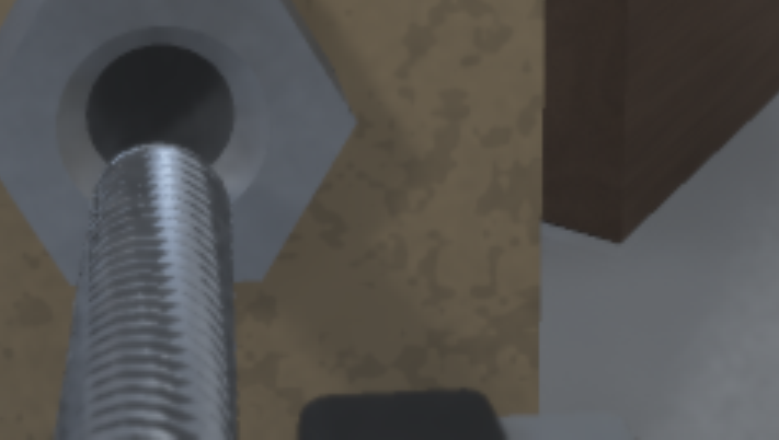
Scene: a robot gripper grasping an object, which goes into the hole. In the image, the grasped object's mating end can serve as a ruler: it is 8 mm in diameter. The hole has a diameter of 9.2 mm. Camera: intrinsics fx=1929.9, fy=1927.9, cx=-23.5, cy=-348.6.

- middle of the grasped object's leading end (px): (160, 207)
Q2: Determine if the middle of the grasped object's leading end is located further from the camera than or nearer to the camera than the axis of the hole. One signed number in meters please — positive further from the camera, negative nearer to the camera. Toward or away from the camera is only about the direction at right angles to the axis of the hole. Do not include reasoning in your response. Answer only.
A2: +0.001
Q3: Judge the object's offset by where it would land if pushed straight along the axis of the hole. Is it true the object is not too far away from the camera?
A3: No
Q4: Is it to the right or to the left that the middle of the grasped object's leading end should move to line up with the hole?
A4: right
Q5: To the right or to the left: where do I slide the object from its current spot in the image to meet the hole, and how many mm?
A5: To the right, 1 mm
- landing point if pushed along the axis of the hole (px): (149, 141)
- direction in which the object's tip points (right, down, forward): [0.12, -0.12, 0.99]
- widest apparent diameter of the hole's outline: 151 px
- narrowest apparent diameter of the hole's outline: 141 px
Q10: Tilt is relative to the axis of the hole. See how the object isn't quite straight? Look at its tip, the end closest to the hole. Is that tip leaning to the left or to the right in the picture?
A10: Right
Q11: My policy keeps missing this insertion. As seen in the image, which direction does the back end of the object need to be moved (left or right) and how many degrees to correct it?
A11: Right, 5 degrees
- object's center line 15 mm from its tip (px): (153, 331)
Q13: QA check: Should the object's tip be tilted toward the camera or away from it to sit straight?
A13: The tip should be tilted 4° toward the camera.
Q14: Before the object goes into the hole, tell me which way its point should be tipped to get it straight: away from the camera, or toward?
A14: Toward
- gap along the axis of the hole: 0.009 m
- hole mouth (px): (162, 127)
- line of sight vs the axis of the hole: 24°
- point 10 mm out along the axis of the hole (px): (176, 202)
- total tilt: 7°
